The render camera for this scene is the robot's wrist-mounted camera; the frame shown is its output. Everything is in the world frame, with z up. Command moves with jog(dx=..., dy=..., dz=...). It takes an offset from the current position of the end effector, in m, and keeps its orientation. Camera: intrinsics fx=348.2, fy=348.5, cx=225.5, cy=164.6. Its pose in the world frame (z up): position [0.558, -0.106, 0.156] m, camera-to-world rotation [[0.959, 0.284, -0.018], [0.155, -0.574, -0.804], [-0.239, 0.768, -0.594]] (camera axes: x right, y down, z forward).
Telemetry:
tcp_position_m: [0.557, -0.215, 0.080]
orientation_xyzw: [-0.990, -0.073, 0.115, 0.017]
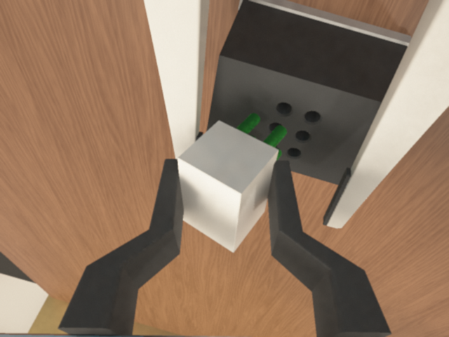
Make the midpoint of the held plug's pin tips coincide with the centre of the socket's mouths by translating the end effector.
jog(dx=0.009, dy=0.002, dz=-0.009)
